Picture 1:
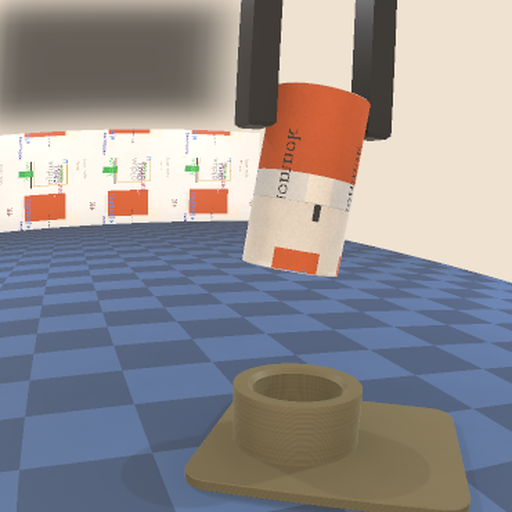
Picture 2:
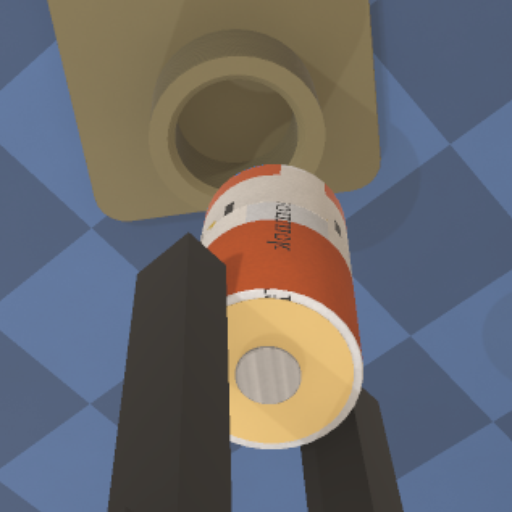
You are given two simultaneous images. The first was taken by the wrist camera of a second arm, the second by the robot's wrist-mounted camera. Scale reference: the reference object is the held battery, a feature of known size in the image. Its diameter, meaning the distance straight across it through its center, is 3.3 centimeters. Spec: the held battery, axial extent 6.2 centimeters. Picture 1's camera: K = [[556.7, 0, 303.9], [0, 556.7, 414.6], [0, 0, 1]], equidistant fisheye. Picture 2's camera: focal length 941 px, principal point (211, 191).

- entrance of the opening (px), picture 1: (298, 383)
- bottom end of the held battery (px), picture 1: (289, 267)
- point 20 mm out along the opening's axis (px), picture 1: (300, 331)
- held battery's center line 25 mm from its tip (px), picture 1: (302, 196)
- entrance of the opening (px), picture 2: (236, 139)
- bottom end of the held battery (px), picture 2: (274, 229)
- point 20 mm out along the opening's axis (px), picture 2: (239, 172)
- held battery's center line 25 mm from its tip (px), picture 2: (272, 278)
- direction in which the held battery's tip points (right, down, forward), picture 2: [0.08, -0.38, 0.92]
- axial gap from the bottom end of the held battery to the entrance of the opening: 43.9 mm
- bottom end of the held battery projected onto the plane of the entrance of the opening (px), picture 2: (263, 148)
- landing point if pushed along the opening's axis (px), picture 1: (284, 388)
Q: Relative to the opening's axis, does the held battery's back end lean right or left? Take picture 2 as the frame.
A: left
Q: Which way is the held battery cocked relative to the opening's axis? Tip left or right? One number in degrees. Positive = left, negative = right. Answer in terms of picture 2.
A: -5
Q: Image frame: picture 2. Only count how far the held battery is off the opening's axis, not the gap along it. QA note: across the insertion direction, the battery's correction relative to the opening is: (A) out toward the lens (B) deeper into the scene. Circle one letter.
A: A
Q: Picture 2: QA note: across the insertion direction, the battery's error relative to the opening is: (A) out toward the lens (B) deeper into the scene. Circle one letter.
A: B
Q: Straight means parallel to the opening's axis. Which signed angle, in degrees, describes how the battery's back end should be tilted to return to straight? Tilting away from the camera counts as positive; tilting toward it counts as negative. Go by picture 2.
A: +7°
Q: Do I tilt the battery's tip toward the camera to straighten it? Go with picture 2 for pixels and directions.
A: Yes.
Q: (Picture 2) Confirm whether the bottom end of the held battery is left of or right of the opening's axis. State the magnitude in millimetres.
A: right, 7.0 mm
